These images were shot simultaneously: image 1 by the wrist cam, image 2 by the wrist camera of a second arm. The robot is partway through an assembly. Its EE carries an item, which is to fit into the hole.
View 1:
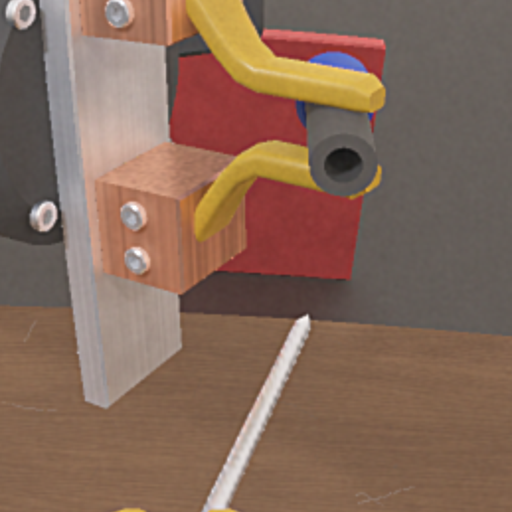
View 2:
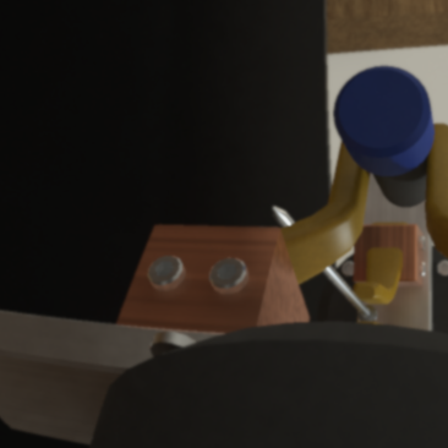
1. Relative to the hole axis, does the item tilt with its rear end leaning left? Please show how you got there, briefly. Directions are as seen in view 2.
Tip at [273, 207]
50 mm back along its center line: [350, 295]
If it were straight, that would be at [331, 252]
The difference has a component of 21.8 px right
At about 4.0 px/mm, that's 21.8 / 4.0 = 5.4 mm
Its rear end leans asin(5.4 / 50) = 6° that way, so its tip points left
Answer: No
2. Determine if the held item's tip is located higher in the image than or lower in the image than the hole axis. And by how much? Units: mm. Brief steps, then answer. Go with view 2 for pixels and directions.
Tip at [273, 207], hole at [406, 181]
Gap along the axis ≈ 0.1 mm
Pushed straight in, it lands at [272, 207]
Its miss has a component of 27.6 px toward the bottom of the picture
Scale that way ≈ 5.66 px/mm
Offset = 27.6 / 5.66 = 4.9 mm
Answer: 4.9 mm lower
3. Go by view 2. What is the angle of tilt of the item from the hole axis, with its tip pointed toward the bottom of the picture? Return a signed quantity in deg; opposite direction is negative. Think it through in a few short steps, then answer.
Tip at [273, 207]
50 mm back along its center line: [350, 295]
If it were straight, that would be at [331, 252]
The difference has a component of 43.1 px toward the bottom of the picture
At about 4.05 px/mm, that's 43.1 / 4.05 = 10.6 mm
Its rear end leans asin(10.6 / 50) = 12° that way, so its tip points toward the top of the picture
Answer: -12
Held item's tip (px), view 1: [307, 316]
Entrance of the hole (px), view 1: [343, 165]
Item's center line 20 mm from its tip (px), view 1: [276, 379]
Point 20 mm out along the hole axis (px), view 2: [415, 207]
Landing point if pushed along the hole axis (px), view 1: [307, 315]
